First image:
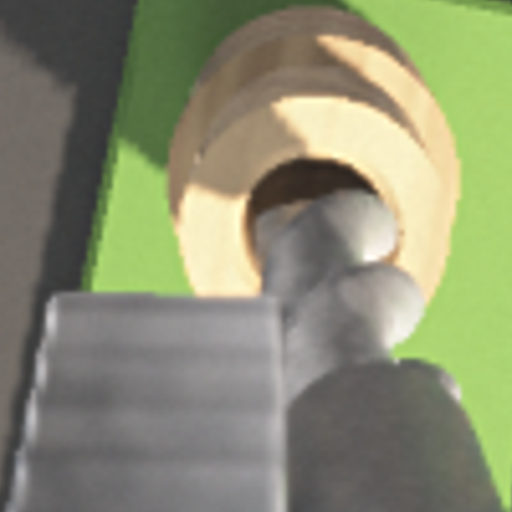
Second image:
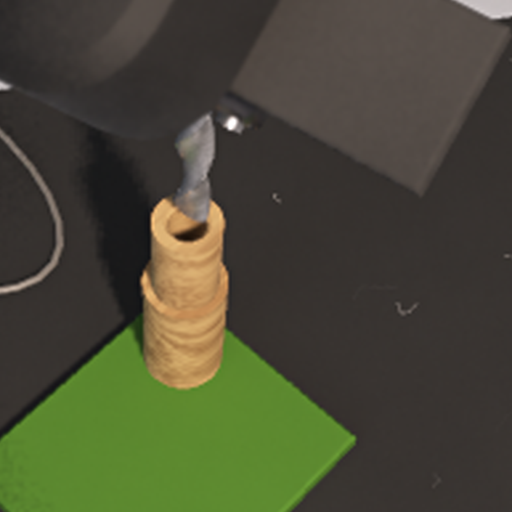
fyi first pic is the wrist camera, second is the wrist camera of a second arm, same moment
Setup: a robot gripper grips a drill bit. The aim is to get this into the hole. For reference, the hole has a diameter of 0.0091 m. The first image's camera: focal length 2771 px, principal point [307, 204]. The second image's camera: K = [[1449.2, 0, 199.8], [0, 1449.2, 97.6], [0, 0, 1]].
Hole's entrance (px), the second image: [187, 222]
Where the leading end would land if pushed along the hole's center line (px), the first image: [323, 223]
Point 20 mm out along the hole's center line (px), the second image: [189, 169]
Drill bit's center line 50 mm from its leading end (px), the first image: [370, 445]
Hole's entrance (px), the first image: [314, 230]

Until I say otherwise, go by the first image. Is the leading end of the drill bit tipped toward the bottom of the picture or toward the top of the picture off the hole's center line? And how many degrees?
Up, 2°

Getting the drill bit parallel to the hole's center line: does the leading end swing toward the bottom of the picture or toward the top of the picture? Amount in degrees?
Down, 2°
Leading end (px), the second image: [191, 210]
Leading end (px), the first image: [324, 234]
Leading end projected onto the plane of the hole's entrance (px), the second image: [190, 222]
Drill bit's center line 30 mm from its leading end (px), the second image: [195, 132]

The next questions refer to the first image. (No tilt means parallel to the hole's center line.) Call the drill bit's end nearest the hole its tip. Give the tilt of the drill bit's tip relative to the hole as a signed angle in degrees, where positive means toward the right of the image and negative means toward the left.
-2°
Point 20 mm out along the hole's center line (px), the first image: [317, 282]
